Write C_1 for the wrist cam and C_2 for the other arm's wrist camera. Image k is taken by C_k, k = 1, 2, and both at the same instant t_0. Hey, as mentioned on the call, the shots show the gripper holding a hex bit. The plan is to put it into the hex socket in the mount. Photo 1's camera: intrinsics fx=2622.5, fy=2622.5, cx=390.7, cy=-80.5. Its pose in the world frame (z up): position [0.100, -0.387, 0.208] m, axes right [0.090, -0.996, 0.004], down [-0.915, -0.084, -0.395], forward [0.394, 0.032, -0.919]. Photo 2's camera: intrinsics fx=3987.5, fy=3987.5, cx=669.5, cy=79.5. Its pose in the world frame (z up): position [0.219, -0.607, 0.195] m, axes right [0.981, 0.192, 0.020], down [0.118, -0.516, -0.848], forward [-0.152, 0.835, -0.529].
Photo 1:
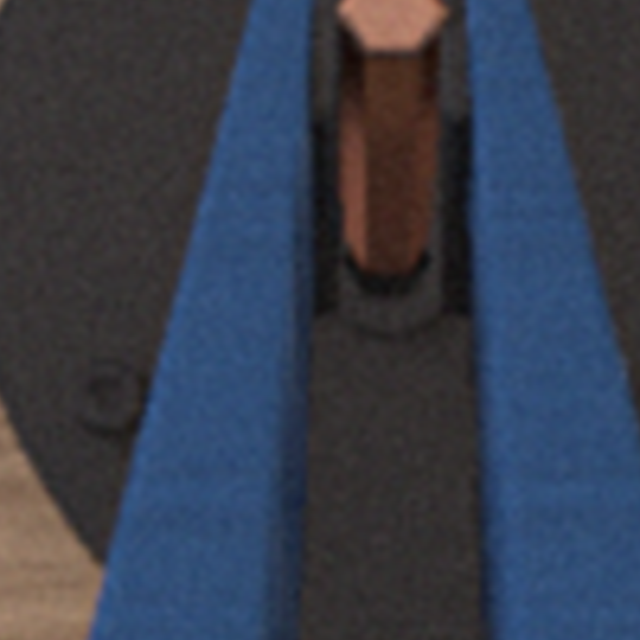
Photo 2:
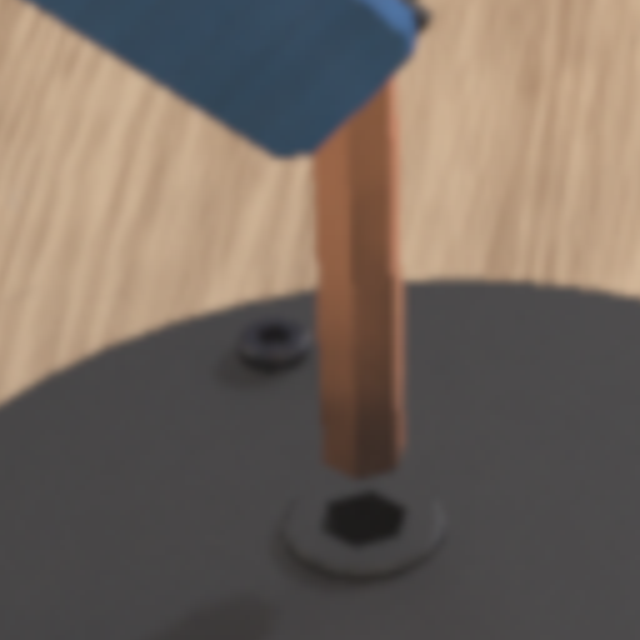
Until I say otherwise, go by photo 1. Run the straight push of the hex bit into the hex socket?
Yes. It's lined up and straight, so guide it straight in.
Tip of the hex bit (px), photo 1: (387, 237)
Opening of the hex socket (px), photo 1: (386, 259)
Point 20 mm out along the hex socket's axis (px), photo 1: (387, 180)
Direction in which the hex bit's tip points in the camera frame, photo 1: [-0.01, 0.40, 0.92]
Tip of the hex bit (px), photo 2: (363, 458)
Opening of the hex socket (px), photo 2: (363, 518)
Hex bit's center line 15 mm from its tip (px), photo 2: (359, 289)
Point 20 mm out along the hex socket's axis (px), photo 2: (357, 296)
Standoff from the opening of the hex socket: 0.006 m
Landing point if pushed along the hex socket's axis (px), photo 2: (365, 519)
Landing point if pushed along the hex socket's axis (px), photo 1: (387, 257)

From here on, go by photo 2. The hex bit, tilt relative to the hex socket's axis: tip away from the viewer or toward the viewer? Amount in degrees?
0 degrees
